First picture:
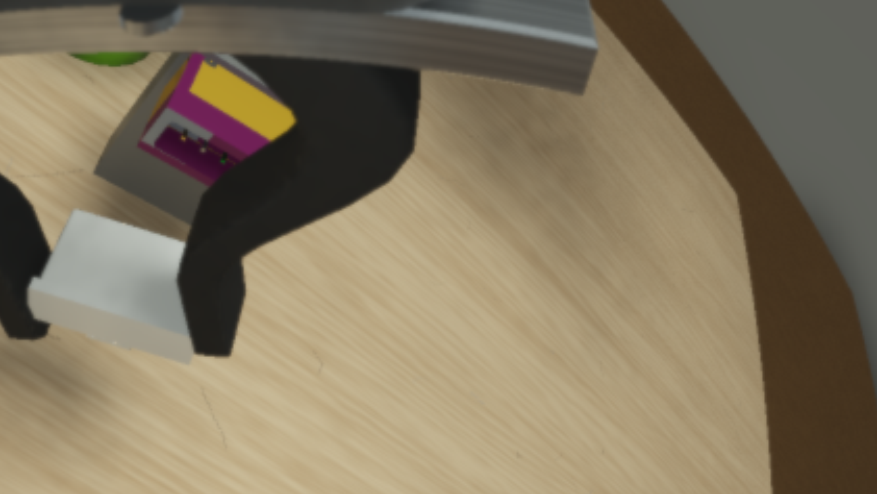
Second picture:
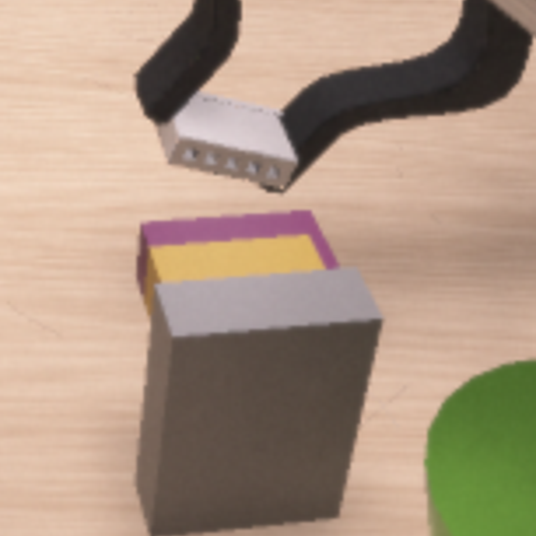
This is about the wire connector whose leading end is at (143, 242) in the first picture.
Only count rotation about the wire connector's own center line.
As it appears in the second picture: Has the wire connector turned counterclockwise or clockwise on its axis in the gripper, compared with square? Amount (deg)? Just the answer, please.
Counterclockwise, 20 degrees
